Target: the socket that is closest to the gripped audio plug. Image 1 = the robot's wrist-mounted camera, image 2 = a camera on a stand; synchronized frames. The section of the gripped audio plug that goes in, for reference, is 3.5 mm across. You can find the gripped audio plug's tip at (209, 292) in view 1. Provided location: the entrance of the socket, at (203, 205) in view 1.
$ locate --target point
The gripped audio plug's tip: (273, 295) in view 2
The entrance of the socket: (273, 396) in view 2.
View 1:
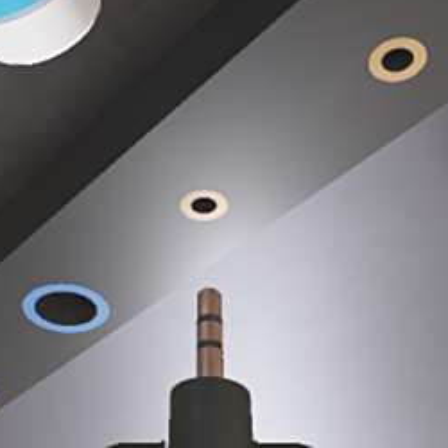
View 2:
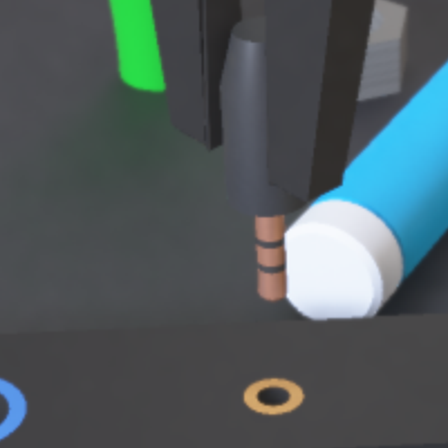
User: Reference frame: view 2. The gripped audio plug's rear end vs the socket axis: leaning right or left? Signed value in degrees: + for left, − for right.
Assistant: 1.4
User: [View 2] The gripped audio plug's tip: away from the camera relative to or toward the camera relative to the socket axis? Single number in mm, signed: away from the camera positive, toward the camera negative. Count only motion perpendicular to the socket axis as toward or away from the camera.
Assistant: 0.0
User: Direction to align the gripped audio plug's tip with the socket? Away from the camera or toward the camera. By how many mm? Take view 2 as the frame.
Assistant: 0.0 mm
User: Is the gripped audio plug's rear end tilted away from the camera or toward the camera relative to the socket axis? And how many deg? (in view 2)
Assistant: Away, 1.3°
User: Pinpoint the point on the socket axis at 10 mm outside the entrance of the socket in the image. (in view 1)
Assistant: (206, 260)
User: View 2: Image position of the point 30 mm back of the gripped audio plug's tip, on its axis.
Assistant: (262, 75)
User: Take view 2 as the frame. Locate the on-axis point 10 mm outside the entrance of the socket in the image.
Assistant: (272, 330)
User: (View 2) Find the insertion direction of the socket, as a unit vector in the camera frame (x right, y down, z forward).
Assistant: [0.01, 0.83, 0.56]
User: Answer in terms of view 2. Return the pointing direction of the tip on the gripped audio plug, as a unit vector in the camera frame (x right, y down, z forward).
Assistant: [0.03, 0.84, 0.54]
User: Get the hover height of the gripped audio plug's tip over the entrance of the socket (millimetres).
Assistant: 15.1 mm
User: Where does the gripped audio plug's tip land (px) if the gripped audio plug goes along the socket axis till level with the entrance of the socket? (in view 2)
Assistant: (276, 396)
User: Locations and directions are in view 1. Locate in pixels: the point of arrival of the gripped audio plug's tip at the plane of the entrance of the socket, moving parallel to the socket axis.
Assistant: (205, 204)
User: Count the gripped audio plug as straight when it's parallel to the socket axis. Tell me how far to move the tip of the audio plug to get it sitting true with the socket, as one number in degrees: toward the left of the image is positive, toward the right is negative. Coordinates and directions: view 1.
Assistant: 1.9°
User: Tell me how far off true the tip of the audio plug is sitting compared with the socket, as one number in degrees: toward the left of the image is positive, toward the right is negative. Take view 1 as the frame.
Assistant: -1.9°
